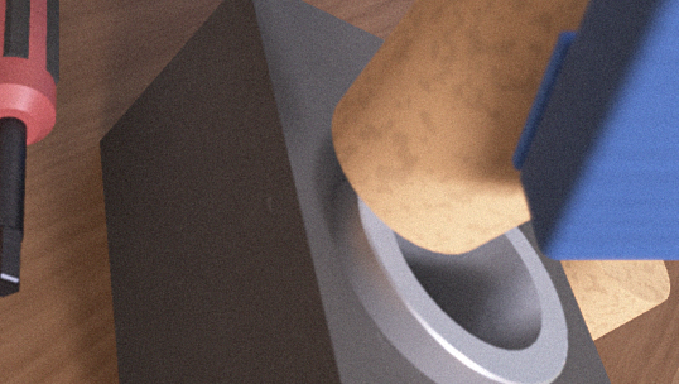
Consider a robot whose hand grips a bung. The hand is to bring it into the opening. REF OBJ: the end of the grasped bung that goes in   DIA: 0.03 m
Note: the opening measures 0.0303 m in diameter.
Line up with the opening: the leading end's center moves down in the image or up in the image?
down

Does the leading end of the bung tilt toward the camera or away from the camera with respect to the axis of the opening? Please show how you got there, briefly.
If it were straight, the bung would be seen about 63° from end-on
It's seen about 57° from end-on
Its rear end leans 63 - 57 = 6° toward the camera, so its leading end points away from the camera
Answer: away

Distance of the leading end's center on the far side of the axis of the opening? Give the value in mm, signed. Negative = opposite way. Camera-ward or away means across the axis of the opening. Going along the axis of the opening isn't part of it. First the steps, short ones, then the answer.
Leading end at (412, 167), opening at (467, 259)
Gap along the axis ≈ 15.4 mm
Pushed straight in, it lands at (334, 233)
Its miss has a component of 86.0 px toward the camera
Scale that way ≈ 3.58 px/mm
Offset = 86.0 / 3.58 = 24.0 mm
Answer: -24.0
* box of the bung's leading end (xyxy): [331, 88, 488, 253]
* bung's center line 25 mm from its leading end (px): (555, 45)
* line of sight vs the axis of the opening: 62 degrees
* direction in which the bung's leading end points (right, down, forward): [-0.49, 0.57, 0.66]
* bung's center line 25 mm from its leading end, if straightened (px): (563, 40)
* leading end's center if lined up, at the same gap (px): (544, 201)
